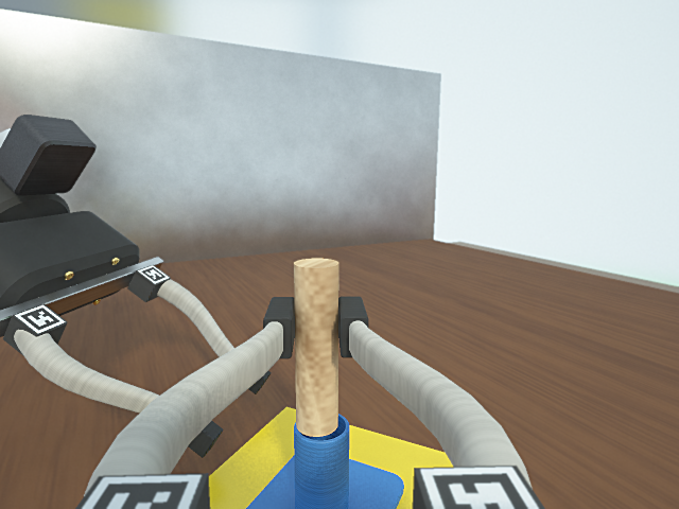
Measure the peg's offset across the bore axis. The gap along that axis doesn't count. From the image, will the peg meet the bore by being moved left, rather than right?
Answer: No
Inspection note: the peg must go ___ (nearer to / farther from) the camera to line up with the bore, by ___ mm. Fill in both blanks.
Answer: Farther from, 15.3 mm
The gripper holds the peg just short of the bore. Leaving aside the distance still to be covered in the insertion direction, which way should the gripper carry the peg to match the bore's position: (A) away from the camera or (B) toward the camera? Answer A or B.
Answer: A
